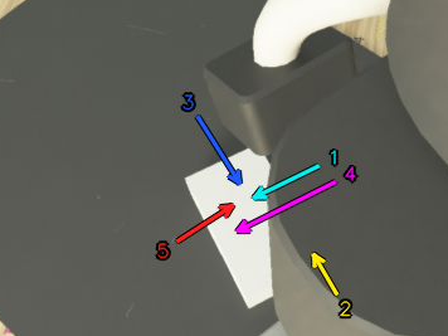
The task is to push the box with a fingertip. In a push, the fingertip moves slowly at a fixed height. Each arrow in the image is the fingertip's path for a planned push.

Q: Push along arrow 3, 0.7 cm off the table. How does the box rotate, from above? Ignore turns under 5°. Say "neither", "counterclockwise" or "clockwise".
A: neither
